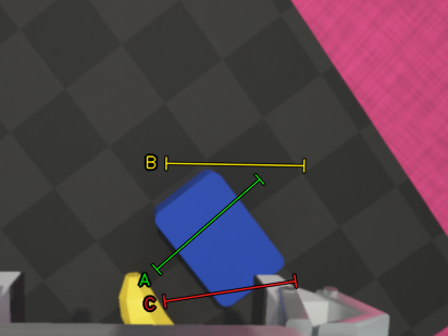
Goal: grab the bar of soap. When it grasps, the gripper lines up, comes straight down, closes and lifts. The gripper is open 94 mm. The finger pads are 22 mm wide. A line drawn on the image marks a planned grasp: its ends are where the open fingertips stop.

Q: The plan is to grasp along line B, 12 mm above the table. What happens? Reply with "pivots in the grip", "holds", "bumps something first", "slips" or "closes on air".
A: slips
